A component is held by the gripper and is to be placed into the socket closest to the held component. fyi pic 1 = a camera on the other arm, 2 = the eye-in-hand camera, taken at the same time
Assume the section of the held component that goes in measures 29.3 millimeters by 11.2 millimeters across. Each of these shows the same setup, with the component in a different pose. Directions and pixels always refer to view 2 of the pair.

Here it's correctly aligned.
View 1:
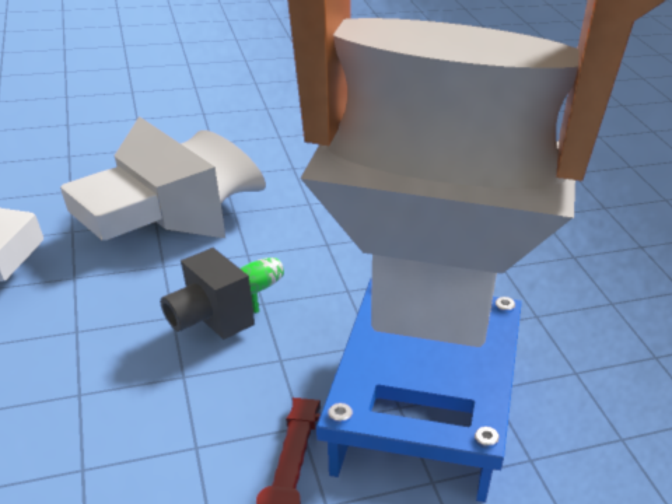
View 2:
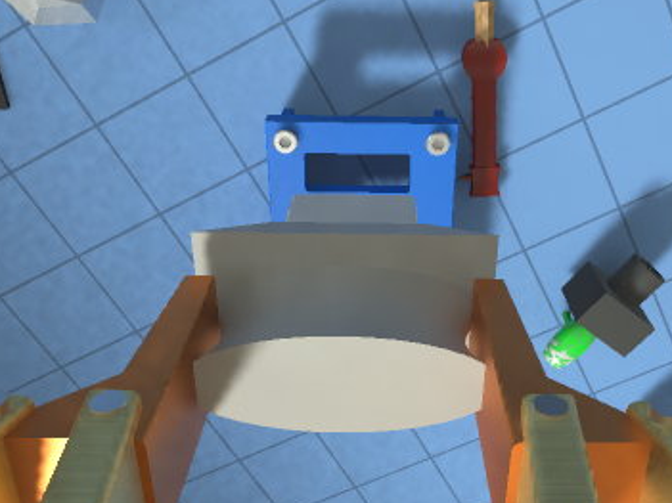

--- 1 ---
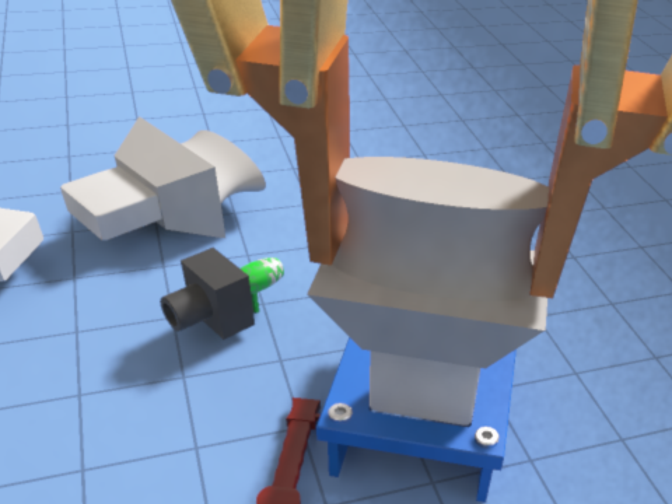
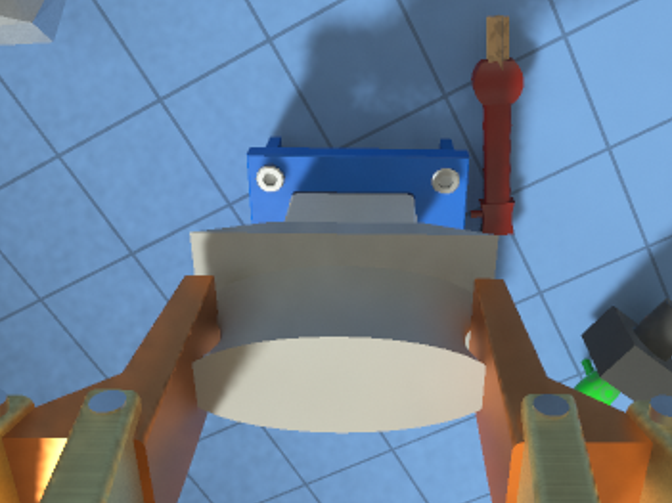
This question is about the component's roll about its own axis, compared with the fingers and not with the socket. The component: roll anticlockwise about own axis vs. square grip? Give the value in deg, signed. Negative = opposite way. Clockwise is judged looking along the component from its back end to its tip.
0.0
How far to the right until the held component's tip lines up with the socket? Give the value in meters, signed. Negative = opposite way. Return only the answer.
0.0000
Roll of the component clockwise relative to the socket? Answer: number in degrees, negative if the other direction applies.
0.0
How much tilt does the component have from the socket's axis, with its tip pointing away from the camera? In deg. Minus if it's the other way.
-0.3
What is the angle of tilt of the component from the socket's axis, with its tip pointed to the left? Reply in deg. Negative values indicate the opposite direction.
0.2
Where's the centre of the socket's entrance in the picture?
(353, 213)
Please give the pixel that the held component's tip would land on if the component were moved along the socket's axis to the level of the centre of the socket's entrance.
(352, 213)
